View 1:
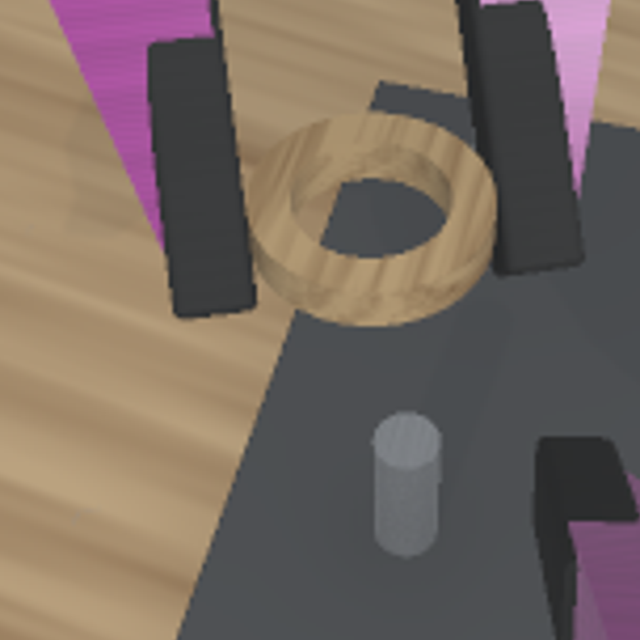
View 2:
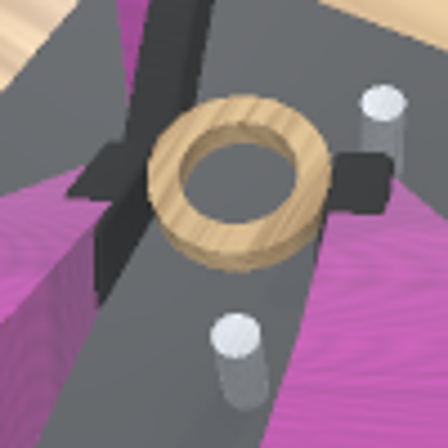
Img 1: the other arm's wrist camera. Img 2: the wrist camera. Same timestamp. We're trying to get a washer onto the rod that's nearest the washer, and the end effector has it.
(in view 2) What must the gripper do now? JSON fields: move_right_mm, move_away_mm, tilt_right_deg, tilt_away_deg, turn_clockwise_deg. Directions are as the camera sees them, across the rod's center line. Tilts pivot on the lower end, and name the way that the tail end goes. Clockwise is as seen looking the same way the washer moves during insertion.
{"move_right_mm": -3.4, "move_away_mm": -0.1, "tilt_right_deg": 1, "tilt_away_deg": 3, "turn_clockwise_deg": 0}
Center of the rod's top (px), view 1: (407, 440)
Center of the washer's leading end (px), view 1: (371, 235)
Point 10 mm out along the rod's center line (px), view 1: (407, 378)
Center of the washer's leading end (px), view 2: (241, 192)
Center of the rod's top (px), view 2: (235, 335)
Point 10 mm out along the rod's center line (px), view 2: (228, 297)
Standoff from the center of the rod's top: 31.8 mm
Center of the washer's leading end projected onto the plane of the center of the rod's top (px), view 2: (261, 330)
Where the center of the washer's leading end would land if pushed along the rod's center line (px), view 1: (374, 453)
